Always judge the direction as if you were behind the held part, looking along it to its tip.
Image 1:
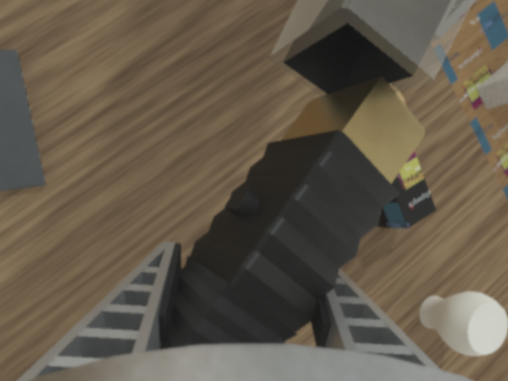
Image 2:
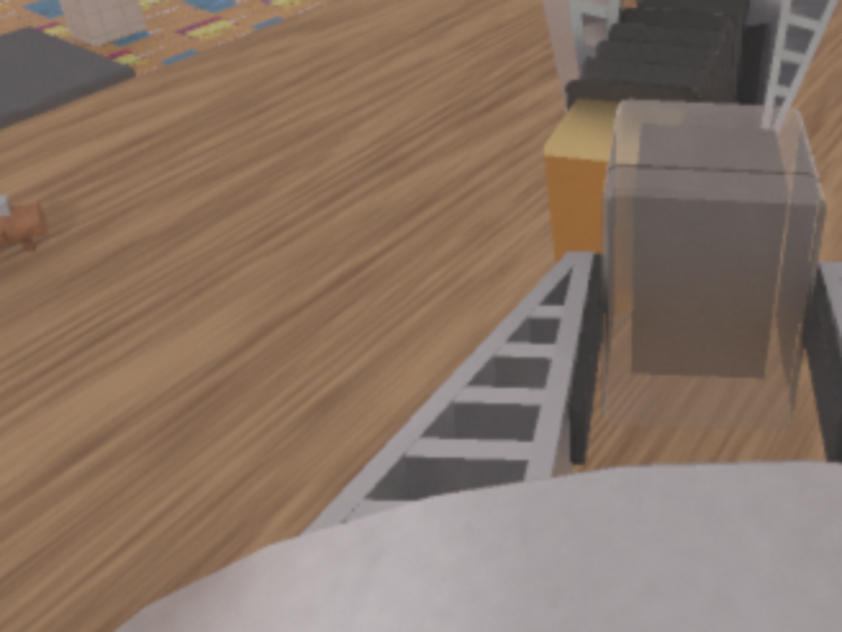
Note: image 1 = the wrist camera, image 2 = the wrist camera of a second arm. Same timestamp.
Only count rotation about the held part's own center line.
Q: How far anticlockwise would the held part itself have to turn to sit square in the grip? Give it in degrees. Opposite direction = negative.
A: 24

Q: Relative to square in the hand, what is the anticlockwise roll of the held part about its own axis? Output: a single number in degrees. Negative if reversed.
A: -24

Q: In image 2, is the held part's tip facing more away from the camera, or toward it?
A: Toward
